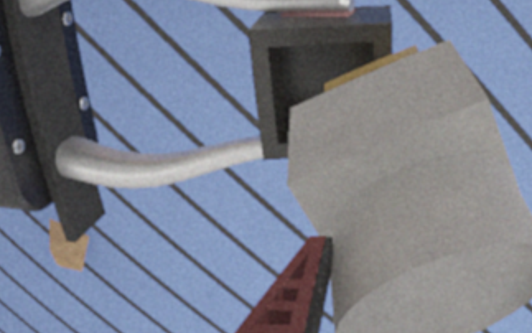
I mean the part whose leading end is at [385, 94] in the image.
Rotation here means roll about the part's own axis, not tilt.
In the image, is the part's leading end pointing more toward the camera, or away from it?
away
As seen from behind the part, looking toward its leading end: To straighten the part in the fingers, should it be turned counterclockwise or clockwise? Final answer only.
clockwise
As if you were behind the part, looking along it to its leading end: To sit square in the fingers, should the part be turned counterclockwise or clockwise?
clockwise
